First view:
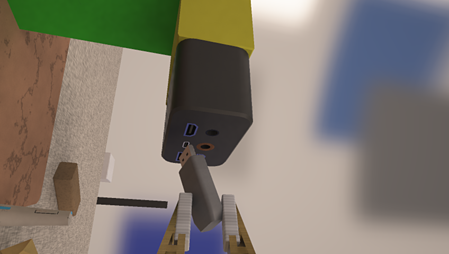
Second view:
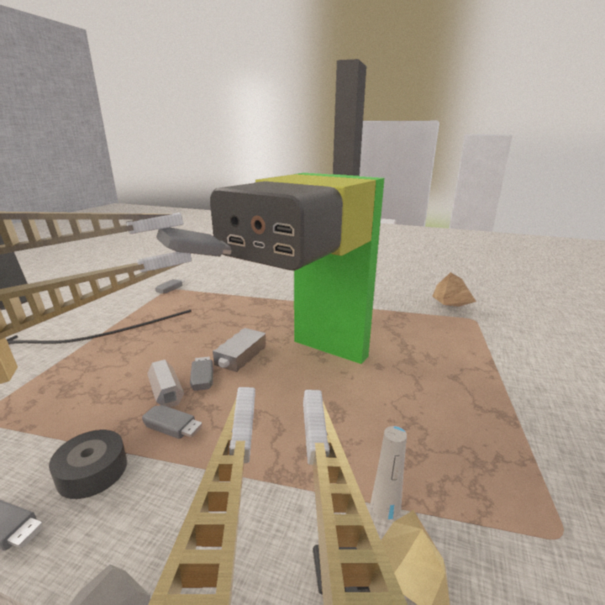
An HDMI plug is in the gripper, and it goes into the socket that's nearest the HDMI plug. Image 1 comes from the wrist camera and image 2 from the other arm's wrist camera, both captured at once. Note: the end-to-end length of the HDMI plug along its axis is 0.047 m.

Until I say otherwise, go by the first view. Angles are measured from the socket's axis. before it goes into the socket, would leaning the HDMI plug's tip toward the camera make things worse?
no

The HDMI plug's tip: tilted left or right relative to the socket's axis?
left

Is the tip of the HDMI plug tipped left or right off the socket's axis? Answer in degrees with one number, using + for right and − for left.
-19.1

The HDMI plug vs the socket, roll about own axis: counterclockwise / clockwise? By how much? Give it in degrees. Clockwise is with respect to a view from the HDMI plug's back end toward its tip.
15.7° clockwise
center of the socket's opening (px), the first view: (191, 130)
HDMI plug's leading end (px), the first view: (186, 151)
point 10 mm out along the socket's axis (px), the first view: (190, 144)
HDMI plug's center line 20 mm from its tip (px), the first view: (196, 180)
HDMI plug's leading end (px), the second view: (225, 247)
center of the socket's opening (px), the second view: (235, 240)
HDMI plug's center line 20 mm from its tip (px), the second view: (201, 243)
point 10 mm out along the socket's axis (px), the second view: (226, 243)
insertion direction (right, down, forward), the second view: [0.55, -0.34, 0.77]
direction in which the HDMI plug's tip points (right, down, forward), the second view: [0.63, 0.00, 0.77]
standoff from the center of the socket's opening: 13.2 mm
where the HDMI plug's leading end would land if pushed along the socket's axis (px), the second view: (238, 242)
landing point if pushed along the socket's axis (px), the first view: (187, 131)
